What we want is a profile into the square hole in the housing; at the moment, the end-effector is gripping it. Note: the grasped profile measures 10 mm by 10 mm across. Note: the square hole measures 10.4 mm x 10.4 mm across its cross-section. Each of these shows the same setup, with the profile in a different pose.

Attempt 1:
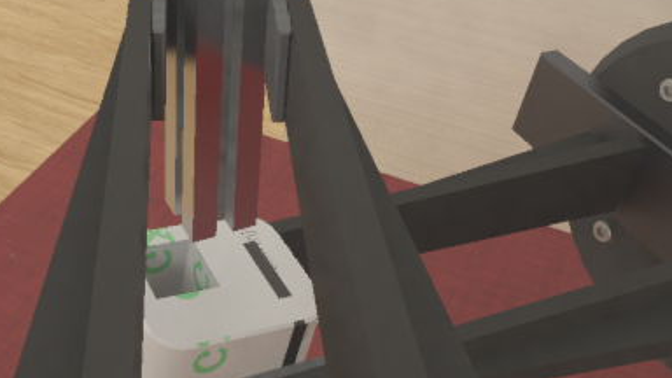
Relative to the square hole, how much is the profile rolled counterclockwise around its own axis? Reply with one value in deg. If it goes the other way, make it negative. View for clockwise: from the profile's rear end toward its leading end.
-1
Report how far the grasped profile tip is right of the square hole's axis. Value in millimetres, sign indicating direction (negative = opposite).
3.3
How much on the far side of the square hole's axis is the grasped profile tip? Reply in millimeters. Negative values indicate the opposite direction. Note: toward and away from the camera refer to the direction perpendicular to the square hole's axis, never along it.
2.3
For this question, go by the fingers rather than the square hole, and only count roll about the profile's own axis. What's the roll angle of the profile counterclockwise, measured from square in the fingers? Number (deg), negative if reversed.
23
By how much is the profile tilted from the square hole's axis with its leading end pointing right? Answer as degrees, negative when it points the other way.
9
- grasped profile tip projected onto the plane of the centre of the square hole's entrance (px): (198, 262)

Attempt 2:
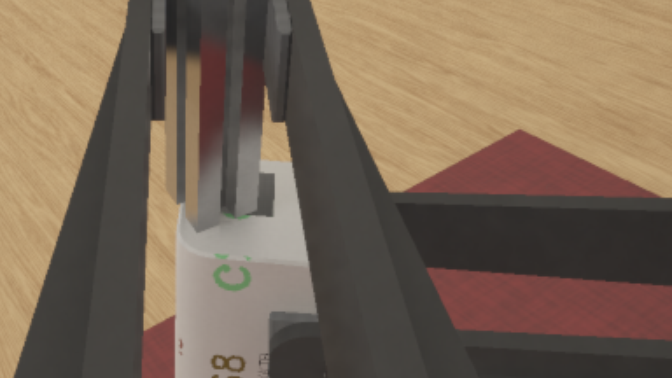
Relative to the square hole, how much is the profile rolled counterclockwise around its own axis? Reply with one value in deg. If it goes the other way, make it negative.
34
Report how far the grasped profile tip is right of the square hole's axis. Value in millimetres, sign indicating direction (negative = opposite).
-4.4
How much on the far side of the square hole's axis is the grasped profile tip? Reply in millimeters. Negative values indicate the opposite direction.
-3.3
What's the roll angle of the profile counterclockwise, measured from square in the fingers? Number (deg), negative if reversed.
28
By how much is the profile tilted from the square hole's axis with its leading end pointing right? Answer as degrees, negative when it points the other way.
0
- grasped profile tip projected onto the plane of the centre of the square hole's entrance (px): (210, 204)

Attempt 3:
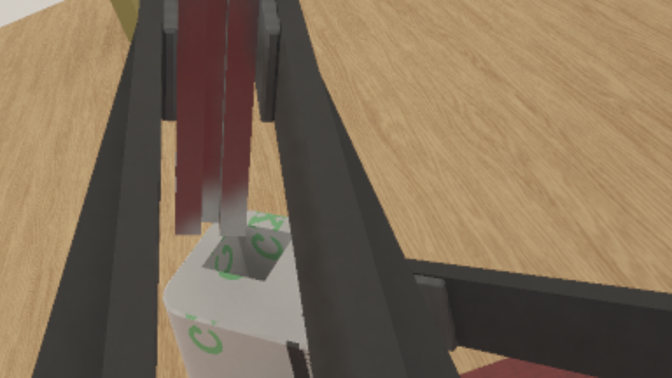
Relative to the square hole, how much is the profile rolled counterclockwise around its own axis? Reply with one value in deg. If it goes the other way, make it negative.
31
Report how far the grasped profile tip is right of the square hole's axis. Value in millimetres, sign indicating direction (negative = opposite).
-4.1
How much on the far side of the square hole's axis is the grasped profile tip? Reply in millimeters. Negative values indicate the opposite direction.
2.8
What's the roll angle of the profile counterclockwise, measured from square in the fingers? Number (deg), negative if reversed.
0
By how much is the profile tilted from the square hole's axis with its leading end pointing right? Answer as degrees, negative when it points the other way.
-14
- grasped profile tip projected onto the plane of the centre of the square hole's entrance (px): (218, 245)
